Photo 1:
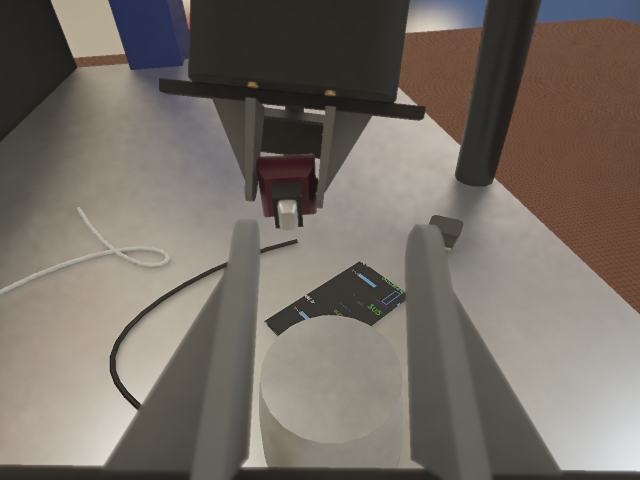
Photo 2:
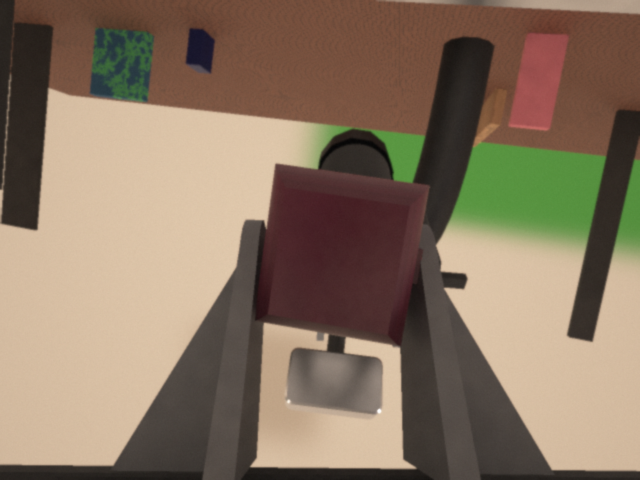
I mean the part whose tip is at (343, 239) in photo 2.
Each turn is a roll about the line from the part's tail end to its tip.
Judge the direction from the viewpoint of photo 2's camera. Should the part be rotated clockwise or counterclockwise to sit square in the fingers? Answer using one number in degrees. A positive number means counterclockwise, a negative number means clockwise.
+7
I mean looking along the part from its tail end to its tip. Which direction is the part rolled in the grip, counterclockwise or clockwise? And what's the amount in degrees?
7° clockwise
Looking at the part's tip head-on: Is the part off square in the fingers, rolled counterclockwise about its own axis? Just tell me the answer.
yes
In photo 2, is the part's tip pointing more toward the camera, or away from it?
away
